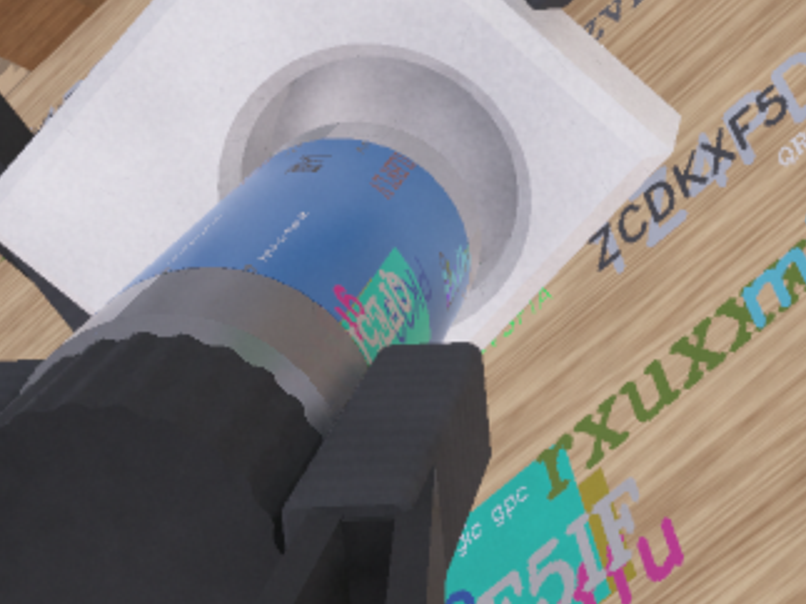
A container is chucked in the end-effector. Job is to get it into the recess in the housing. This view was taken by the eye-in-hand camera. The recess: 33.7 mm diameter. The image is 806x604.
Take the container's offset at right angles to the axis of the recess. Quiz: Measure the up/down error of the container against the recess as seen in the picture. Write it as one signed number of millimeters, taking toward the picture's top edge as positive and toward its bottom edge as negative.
-2.6 mm
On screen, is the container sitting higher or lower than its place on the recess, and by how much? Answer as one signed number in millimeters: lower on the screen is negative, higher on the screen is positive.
-2.6 mm
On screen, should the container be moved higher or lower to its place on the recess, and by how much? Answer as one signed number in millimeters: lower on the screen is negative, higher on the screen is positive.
+2.6 mm
